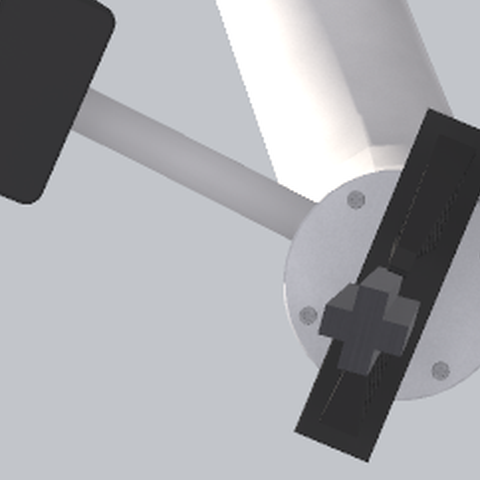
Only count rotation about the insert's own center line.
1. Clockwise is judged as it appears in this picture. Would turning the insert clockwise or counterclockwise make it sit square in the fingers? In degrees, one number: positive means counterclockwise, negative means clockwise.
-8

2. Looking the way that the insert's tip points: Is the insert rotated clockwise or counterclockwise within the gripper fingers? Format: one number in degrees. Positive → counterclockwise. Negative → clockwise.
-8
